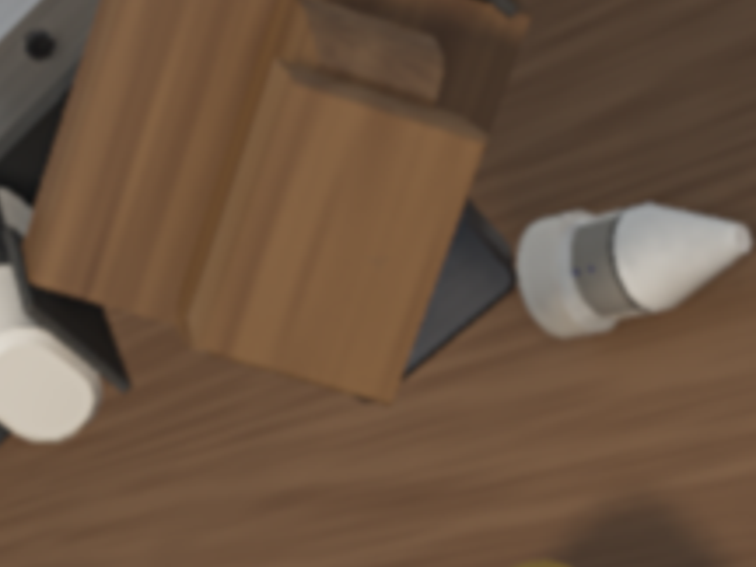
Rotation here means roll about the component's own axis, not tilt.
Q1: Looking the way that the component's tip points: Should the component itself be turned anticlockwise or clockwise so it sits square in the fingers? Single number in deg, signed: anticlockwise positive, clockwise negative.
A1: +27

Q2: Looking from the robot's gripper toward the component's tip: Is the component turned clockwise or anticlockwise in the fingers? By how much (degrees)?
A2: 27° clockwise

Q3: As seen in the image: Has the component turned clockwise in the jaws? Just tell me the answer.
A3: no
